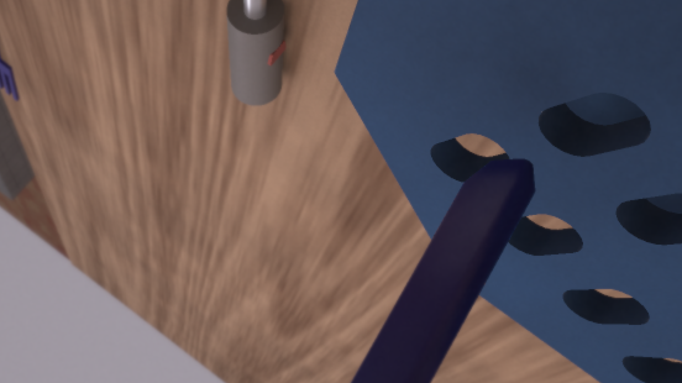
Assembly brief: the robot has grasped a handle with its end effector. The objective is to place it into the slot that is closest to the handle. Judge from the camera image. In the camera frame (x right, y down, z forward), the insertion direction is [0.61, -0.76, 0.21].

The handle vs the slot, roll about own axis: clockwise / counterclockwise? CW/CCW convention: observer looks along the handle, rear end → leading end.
Clockwise
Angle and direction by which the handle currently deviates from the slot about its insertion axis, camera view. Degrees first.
11° clockwise
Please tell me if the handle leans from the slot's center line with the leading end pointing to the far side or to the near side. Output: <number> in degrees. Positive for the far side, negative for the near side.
-4
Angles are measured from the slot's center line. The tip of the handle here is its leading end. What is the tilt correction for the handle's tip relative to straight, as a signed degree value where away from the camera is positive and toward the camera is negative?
+4°
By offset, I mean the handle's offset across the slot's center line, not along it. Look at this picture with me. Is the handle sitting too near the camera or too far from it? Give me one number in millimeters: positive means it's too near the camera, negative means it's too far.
+2.7 mm
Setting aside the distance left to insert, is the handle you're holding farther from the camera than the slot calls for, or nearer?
Nearer
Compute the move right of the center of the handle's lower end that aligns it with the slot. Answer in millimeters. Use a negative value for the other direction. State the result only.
6.0
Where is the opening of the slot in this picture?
(591,126)
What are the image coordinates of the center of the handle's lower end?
(511,164)
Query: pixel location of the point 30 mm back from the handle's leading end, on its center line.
(410,344)
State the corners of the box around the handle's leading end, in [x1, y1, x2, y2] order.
[489, 158, 533, 169]
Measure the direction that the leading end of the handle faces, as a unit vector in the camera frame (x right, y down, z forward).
[0.51, -0.84, 0.17]
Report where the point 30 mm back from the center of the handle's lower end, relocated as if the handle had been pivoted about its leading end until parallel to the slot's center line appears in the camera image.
(390,326)
